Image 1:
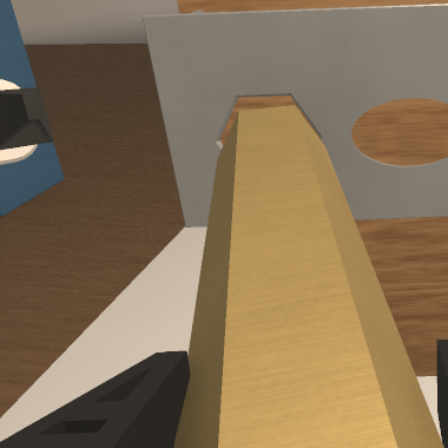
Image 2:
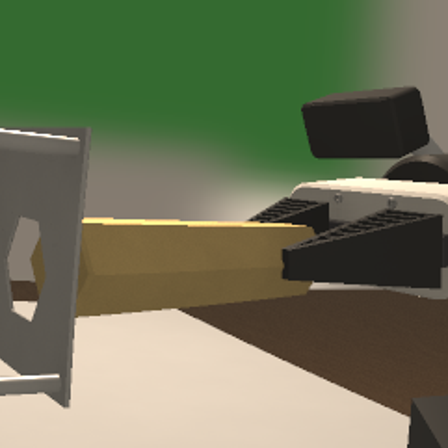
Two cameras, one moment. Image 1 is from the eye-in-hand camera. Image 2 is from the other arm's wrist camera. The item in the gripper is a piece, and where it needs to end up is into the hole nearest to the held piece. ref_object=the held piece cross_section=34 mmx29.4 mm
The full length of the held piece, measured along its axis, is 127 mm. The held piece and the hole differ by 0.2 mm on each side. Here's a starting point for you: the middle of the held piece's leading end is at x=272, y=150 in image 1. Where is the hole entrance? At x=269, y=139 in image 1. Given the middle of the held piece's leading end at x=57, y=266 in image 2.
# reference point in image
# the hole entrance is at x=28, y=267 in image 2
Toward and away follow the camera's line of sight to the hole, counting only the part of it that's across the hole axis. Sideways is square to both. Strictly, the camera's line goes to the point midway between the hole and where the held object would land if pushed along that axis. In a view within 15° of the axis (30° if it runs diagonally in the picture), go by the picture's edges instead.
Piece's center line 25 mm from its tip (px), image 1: x=276, y=182
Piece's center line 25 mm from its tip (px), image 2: x=117, y=264
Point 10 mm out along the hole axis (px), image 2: x=58, y=268
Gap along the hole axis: 11.2 mm
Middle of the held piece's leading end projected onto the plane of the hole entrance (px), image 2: x=24, y=265
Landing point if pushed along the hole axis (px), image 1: x=277, y=138
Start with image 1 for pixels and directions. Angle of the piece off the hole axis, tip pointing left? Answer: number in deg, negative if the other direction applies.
10
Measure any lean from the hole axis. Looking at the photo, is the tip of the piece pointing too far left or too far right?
It's pointing too far left.
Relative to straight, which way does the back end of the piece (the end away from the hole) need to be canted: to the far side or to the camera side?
Far side
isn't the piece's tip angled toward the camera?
no
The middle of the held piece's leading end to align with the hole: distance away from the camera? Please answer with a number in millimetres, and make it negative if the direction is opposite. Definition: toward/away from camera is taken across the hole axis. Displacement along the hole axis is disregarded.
1.6
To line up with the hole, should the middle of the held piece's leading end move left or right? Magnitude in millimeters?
2.5 mm left
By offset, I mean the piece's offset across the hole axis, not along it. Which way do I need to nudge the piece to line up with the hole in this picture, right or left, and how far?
Left, 2.5 mm
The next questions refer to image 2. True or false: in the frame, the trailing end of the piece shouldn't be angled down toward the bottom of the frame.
False
